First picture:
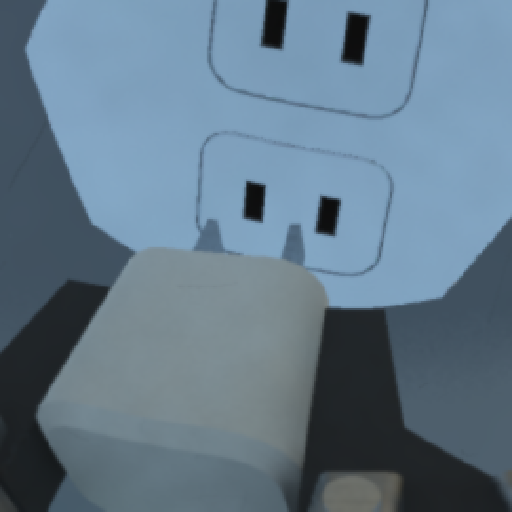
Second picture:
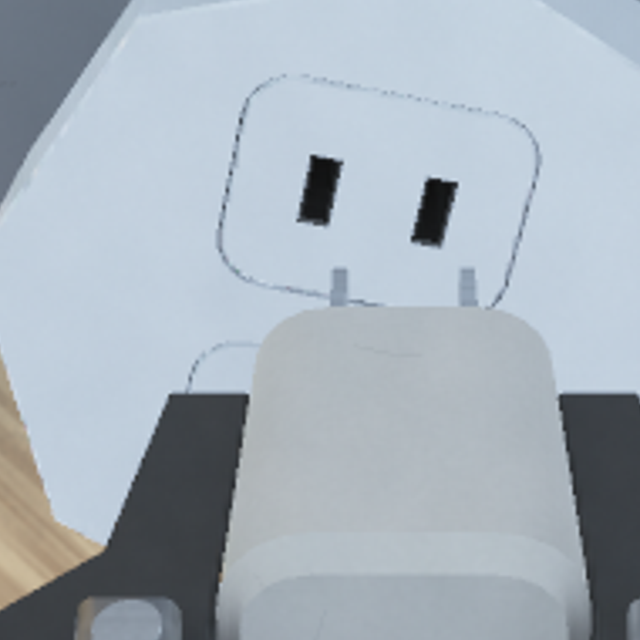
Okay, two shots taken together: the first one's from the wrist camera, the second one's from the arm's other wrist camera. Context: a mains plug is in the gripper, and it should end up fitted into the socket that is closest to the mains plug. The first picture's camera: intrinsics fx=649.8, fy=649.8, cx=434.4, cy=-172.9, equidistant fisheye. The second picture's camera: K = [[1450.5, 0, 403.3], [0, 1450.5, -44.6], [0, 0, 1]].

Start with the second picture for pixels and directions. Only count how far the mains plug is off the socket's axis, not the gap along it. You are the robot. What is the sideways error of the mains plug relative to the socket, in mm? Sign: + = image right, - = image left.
+3 mm

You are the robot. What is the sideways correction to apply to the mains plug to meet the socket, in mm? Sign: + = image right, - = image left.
-3 mm

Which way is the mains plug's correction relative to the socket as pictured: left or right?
Left

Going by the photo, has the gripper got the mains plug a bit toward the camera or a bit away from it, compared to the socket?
A bit away from the camera, 3 mm.

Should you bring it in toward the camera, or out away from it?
In toward the camera

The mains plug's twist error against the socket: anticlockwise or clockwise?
The twist error is anticlockwise.

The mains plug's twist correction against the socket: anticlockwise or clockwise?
The twist correction is clockwise.

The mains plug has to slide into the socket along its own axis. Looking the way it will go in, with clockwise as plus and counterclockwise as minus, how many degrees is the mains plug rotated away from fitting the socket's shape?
-12°
